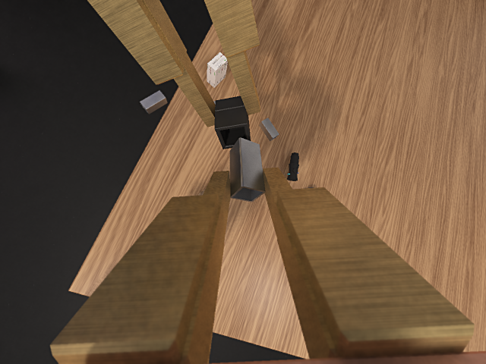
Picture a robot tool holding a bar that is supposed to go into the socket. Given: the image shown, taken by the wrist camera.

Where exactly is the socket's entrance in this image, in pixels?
[234, 137]
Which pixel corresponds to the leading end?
[244, 148]
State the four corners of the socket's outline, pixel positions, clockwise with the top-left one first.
[219, 131], [243, 127], [247, 143], [225, 146]
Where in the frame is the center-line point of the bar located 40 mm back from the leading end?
[247, 188]
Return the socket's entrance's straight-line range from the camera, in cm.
16.4 cm
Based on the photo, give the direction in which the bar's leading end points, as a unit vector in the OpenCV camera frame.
[-0.05, -0.86, 0.51]
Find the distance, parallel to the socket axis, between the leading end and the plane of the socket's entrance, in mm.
11 mm
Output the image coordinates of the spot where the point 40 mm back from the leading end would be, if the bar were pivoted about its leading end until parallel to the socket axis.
[247, 189]
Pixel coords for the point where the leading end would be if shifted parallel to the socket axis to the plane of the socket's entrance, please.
[243, 139]
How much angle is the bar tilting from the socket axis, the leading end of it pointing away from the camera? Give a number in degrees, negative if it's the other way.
+2
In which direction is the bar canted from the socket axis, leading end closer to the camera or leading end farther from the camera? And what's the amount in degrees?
Farther, 2°
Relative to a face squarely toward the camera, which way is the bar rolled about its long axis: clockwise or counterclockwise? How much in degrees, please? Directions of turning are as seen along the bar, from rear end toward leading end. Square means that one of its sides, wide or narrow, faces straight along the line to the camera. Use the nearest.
Clockwise, 32°
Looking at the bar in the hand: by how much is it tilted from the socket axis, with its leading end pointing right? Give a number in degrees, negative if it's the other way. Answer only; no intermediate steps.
0
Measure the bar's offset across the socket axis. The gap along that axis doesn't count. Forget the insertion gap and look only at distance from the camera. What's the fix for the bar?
Move it toward the camera.
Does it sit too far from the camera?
Yes.
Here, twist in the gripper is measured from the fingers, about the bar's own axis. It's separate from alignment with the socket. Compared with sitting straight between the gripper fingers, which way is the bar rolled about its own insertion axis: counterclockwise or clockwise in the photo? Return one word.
clockwise
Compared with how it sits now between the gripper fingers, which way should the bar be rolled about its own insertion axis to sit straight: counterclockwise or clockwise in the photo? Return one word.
counterclockwise
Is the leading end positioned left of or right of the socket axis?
Right
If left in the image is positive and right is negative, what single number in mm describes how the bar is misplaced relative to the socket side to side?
-9 mm
